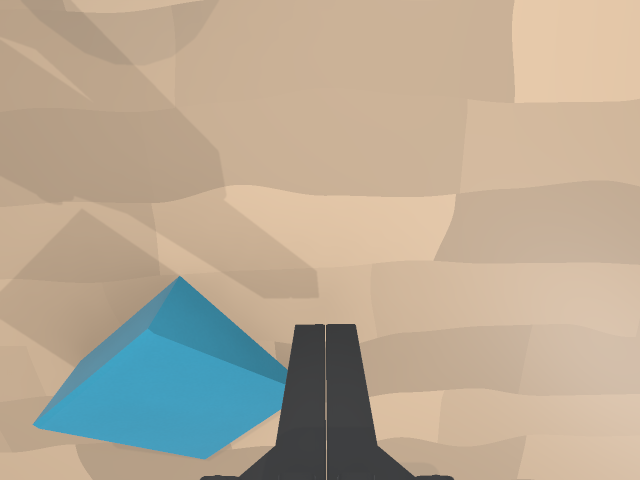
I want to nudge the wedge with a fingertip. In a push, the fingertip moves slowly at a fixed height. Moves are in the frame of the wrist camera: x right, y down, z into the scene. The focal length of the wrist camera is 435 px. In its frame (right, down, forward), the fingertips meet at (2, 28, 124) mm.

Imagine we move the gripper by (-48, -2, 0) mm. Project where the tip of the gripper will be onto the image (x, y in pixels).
(158, 331)

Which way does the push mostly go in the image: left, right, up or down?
left

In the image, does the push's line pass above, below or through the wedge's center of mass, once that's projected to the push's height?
Above it

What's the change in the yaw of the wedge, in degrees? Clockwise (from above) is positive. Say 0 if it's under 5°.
-28

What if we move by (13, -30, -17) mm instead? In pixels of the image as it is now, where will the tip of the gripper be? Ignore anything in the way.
(378, 230)

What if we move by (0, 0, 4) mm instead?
(325, 333)

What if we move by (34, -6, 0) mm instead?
(445, 316)

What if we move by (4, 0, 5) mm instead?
(338, 333)

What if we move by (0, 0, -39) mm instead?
(328, 381)

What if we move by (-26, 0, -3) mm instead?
(233, 339)
